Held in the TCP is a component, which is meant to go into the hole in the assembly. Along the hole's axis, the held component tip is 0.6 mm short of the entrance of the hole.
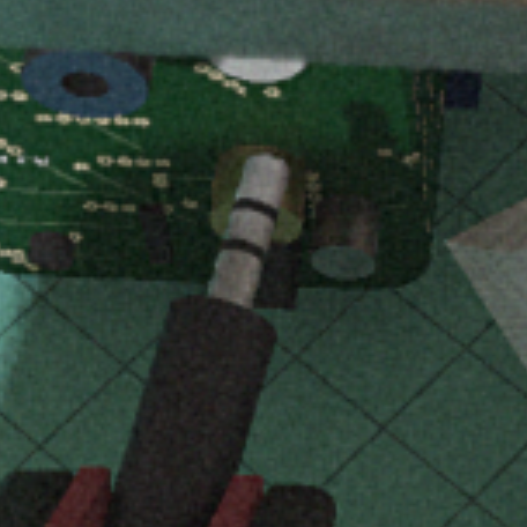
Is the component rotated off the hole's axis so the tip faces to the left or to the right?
Right
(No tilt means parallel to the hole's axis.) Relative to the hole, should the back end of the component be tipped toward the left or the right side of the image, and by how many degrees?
Toward the right side, 9 degrees
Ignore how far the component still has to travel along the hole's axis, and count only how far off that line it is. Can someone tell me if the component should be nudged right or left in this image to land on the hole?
It should be nudged left.
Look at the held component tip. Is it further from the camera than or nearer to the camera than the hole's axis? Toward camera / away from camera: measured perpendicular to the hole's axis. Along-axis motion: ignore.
Further
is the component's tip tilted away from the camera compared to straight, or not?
no
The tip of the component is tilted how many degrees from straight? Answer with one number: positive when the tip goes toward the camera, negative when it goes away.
+6°
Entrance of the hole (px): (85, 84)
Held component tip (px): (270, 161)
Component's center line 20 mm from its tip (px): (201, 392)
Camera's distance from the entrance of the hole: 34.0 cm
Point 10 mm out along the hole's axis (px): (69, 198)
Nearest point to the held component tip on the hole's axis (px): (84, 91)
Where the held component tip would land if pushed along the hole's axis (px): (270, 154)
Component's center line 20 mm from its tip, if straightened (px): (244, 389)
